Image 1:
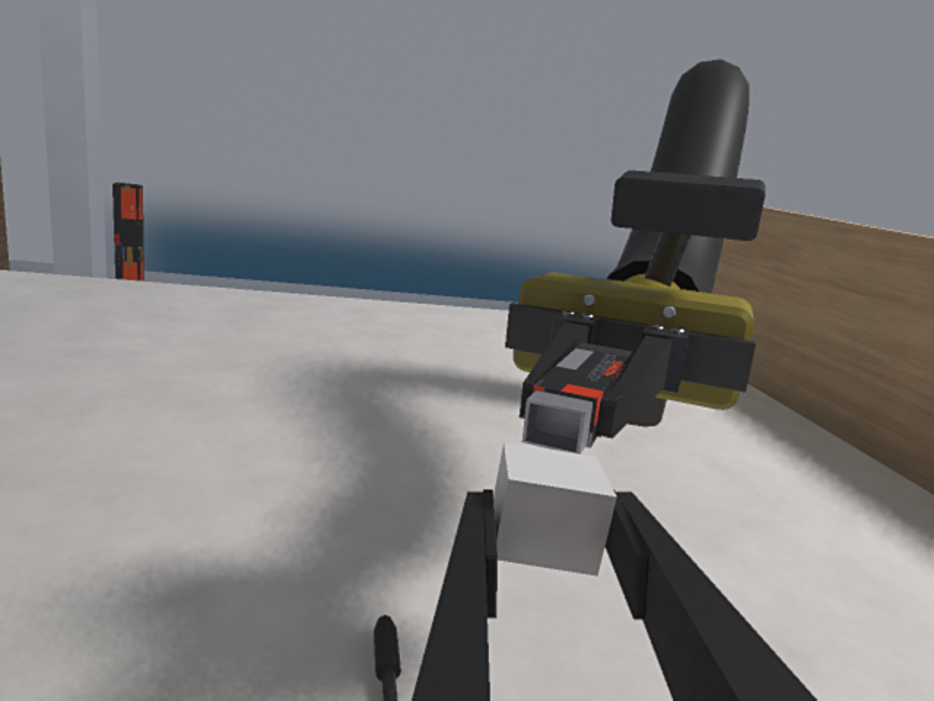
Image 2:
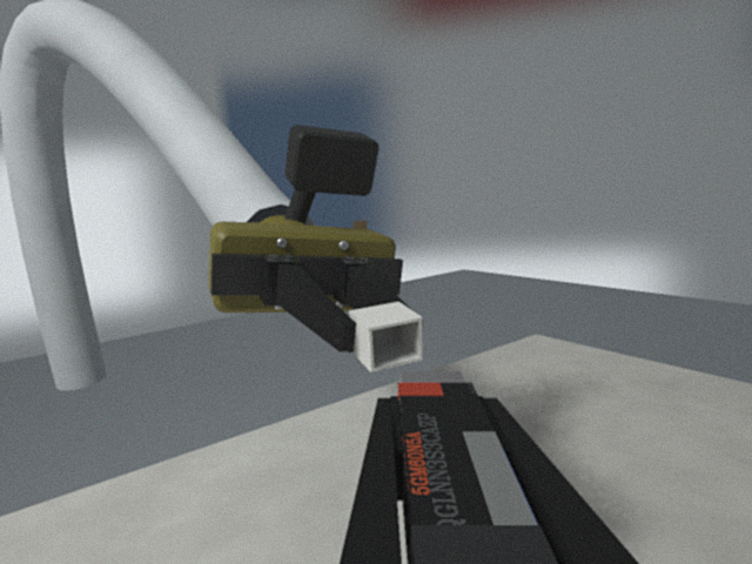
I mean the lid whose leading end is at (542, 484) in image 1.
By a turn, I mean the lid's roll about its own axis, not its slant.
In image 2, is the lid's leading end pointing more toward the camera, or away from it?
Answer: toward
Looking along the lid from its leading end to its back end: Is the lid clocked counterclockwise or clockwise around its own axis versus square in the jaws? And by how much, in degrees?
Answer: counterclockwise, 10 degrees
